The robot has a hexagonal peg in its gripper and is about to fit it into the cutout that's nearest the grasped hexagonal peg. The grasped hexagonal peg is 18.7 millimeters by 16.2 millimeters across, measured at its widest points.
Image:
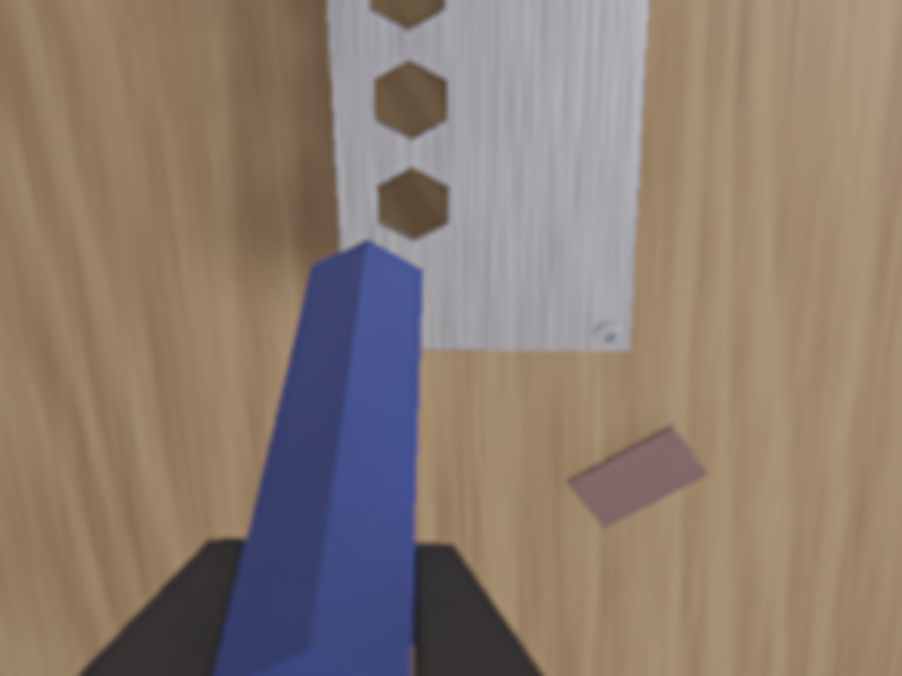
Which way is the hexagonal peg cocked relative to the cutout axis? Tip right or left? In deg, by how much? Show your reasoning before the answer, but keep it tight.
Tip at (366, 296)
50 mm back along its center line: (333, 551)
If it were straight, that would be at (317, 546)
The difference has a component of 16.9 px right
At about 9.96 px/mm, that's 16.9 / 9.96 = 1.7 mm
Its back end leans asin(1.7 / 50) = 2° that way, so its tip points left
Answer: Left, 2 degrees

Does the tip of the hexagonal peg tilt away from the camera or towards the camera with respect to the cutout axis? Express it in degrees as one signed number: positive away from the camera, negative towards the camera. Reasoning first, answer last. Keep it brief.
If it were straight, the hexagonal peg would be seen about 30° from end-on
It's seen about 31° from end-on
Its back end leans 31 - 30 = 1° away from the camera, so its tip points towards the camera
Answer: -1
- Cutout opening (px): (410, 100)
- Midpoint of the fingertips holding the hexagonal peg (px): (331, 562)
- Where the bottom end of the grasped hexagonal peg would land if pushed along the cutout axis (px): (404, 103)
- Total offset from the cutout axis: 1.3 mm
